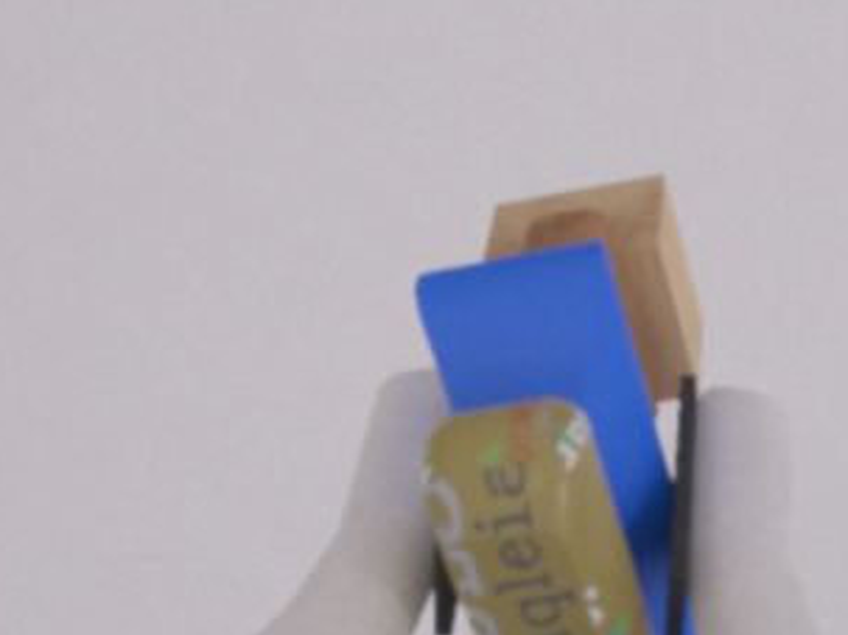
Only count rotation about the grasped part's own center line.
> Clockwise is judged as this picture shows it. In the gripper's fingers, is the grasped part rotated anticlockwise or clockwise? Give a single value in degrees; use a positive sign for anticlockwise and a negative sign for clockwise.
16
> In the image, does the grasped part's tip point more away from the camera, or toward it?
Away
